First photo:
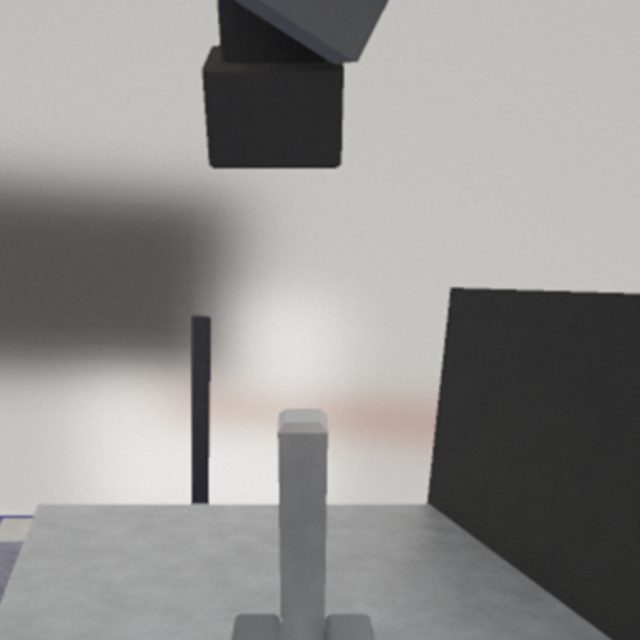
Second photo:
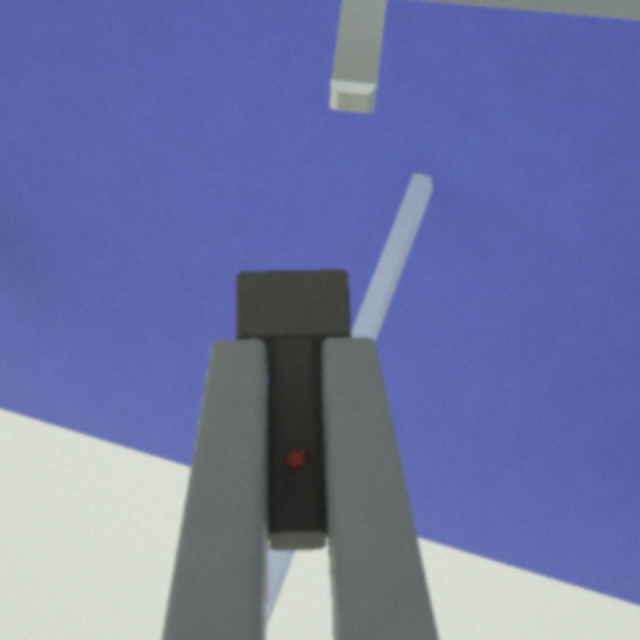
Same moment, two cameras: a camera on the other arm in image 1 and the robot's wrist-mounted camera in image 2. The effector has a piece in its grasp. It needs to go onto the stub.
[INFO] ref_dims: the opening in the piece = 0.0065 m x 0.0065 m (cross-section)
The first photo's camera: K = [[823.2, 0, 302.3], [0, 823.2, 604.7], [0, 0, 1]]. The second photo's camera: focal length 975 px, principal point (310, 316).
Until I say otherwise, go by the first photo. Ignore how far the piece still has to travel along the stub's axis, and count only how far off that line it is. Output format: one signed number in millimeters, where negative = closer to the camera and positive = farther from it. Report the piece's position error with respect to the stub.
4.5
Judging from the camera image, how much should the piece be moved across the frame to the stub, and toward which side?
2.7 mm toward the right
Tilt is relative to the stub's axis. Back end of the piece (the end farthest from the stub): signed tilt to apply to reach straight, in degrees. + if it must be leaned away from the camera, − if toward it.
8°
